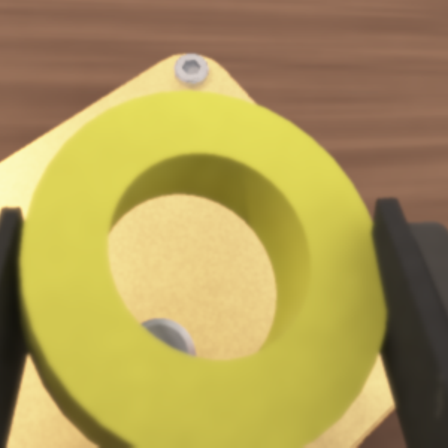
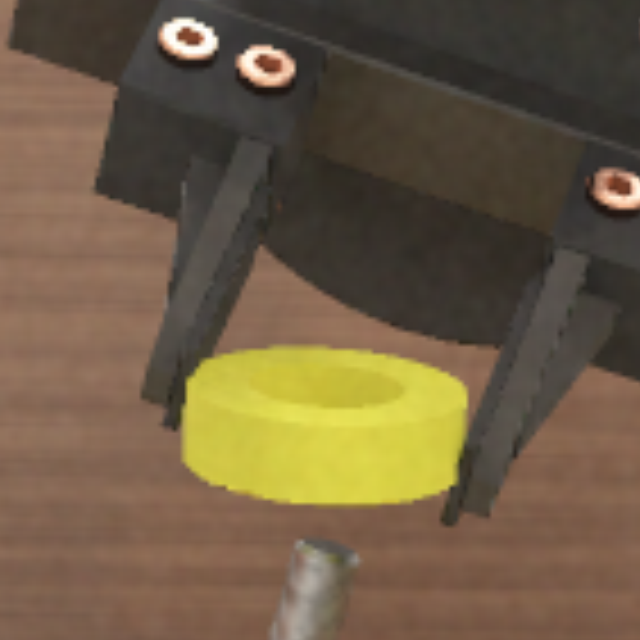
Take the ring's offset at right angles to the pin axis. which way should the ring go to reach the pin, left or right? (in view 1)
left
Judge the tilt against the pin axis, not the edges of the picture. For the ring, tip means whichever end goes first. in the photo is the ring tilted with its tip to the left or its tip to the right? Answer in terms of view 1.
left
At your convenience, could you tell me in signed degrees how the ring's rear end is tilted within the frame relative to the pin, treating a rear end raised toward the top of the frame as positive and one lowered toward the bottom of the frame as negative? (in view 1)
+4°
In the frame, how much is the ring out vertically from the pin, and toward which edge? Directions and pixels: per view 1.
4.3 mm, toward the top edge
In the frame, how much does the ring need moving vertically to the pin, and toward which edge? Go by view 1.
4.3 mm, toward the bottom edge
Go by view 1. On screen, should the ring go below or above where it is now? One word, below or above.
below
